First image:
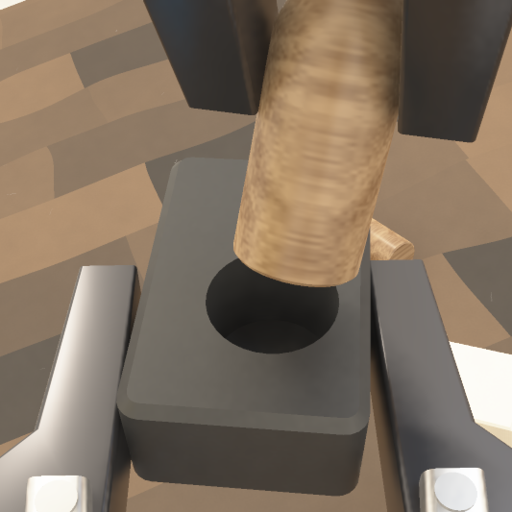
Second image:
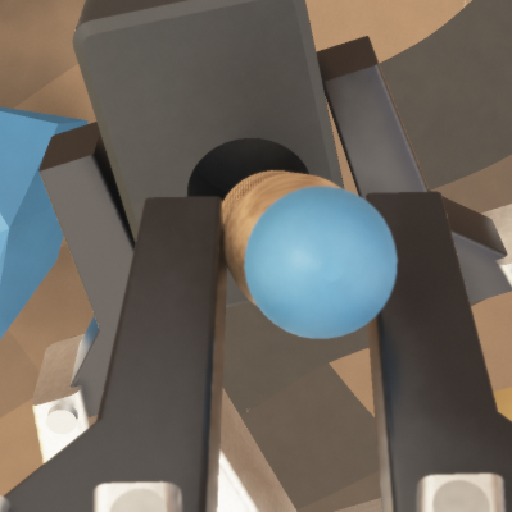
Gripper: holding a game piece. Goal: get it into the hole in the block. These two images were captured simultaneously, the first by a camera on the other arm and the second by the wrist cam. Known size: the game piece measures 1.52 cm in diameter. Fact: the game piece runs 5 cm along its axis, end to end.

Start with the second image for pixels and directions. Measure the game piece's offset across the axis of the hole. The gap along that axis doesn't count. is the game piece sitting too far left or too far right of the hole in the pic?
too far right
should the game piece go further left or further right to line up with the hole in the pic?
further left
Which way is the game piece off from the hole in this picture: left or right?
right
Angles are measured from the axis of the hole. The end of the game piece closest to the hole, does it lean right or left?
It leans left.
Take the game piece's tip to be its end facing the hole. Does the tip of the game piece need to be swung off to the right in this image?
Yes.
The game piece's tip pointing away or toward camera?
away
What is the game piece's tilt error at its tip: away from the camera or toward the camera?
The tip is off by 27° away from the camera.
